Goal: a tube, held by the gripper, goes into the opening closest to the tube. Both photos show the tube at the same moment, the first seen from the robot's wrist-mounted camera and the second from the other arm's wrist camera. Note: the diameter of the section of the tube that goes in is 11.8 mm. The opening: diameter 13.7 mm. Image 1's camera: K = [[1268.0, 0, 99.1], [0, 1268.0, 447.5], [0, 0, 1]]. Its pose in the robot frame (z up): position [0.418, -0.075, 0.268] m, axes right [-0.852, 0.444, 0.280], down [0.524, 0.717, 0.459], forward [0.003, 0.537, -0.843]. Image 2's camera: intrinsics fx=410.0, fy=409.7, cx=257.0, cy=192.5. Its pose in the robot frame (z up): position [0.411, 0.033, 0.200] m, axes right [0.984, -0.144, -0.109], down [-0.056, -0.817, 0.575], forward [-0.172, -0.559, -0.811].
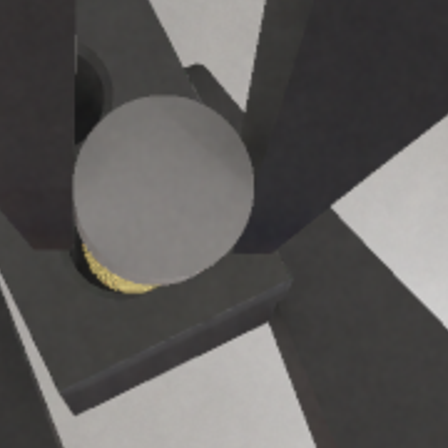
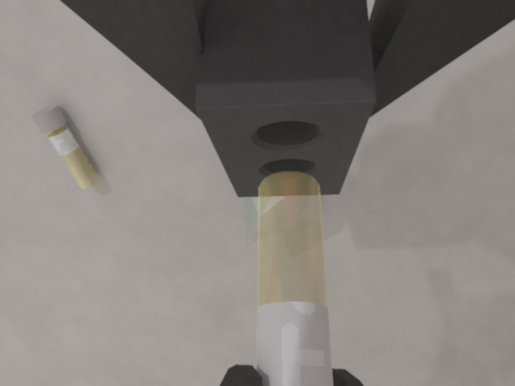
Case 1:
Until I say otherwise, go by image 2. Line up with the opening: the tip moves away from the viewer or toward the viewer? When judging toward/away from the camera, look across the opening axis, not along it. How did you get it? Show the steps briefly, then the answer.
Image 2: tip at (288, 184), opening at (288, 137)
Image 1: tip at (133, 242), opening at (120, 237)
Let g be the gap along the axis, d the offset away from image 2's camera, and s the offset to the right in image 2
s ≈ -0.2 mm
In image 2 it looks 9.1 mm out along the axis: 0.91 g + 0.41 d = 9.1
In image 1 it looks -0.9 mm out along the axis: 0.26 g + 0.93 d - 0.27 s = -0.9
Solving: g = 12.0 mm, d = -4.4 mm
Answer: away
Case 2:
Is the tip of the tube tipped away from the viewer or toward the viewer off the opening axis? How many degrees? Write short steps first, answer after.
If it were straight, the tube would be seen about 73° from end-on
It's seen about 62° from end-on
Its tail end leans 73 - 62 = 11° toward the viewer, so its tip points away from the viewer
Answer: away, 11 degrees
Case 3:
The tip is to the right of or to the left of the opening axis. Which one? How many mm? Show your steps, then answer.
Tip at (288, 184), opening at (288, 137)
Gap along the axis ≈ 11.8 mm
Pushed straight in, it lands at (287, 129)
Its miss has a component of 0.9 px to the left
Scale that way ≈ 4.82 px/mm
Offset = 0.9 / 4.82 = 0.2 mm
Answer: left, 0.2 mm
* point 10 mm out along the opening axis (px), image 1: (117, 215)
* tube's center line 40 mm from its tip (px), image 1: (156, 200)
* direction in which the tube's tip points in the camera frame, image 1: [-0.02, -0.07, 1.00]
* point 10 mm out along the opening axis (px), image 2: (289, 182)
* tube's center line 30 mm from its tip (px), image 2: (293, 348)
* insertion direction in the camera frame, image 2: [-0.01, -0.96, 0.28]
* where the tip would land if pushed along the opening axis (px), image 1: (137, 266)
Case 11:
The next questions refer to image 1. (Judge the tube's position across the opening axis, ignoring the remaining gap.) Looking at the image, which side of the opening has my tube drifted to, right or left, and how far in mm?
Right, 2.0 mm
